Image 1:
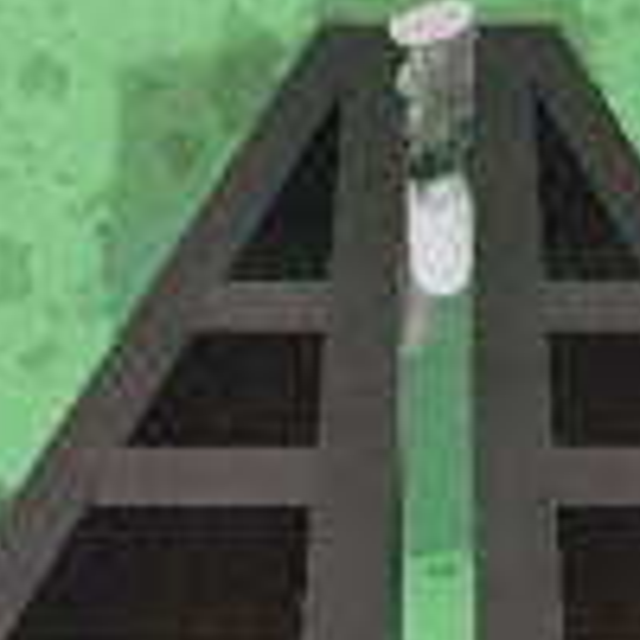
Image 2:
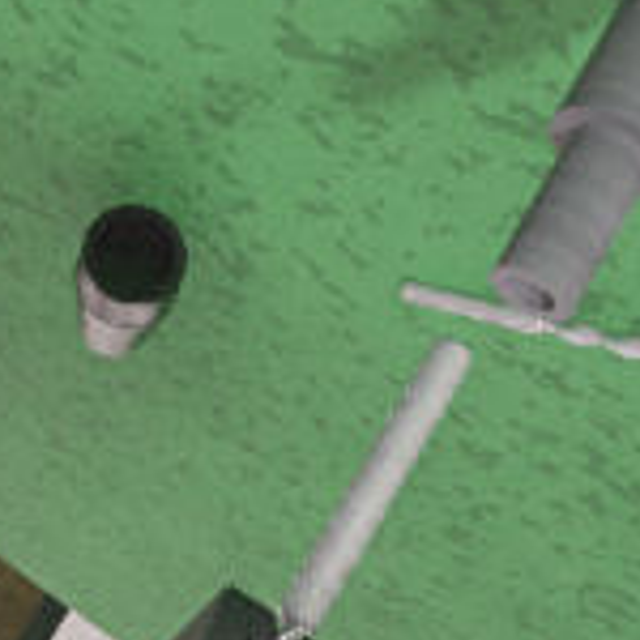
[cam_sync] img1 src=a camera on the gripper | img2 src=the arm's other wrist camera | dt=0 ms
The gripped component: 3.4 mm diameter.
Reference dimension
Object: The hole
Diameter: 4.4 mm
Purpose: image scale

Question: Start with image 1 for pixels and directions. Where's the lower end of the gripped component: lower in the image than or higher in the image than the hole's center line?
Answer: lower
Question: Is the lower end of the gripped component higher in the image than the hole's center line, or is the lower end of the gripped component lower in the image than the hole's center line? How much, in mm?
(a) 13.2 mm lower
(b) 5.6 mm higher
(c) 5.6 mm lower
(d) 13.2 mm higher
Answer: c
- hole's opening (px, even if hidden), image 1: (350, 207)
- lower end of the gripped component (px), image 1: (441, 266)
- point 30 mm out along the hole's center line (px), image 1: (327, 96)
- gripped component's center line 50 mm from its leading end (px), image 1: (434, 54)
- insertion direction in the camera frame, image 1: [0.00, 0.31, 0.95]
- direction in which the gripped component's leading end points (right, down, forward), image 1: [0.00, 0.31, 0.95]
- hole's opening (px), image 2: (530, 294)
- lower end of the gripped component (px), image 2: (455, 347)
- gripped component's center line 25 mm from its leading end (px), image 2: (292, 627)
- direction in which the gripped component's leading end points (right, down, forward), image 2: [0.50, -0.84, 0.23]
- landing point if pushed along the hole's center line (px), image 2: (517, 239)
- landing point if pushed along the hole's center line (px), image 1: (442, 294)
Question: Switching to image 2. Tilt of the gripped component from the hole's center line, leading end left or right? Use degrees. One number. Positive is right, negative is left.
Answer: 0.0
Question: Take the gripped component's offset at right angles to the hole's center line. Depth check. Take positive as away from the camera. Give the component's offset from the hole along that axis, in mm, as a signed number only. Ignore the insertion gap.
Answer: -7.5
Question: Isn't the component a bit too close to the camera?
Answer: Yes
